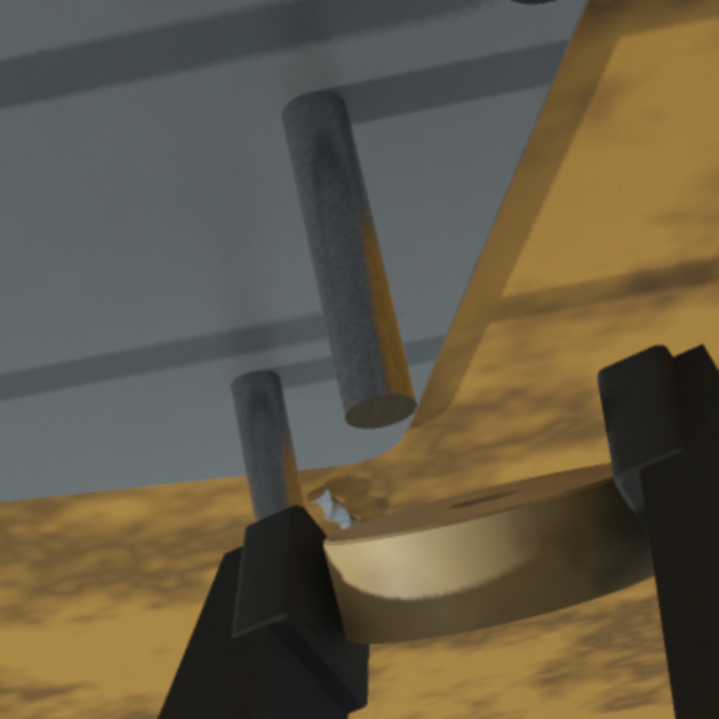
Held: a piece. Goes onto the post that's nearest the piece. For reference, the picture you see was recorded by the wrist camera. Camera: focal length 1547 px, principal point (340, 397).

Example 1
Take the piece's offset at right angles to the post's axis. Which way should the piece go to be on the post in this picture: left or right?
left

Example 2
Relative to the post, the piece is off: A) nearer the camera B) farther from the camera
B

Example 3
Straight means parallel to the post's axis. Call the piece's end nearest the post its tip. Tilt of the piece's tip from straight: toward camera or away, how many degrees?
Toward, 26°

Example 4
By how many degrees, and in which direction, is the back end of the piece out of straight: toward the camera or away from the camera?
26°, away from the camera

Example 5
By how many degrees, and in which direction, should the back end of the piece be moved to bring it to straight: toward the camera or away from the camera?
26°, toward the camera
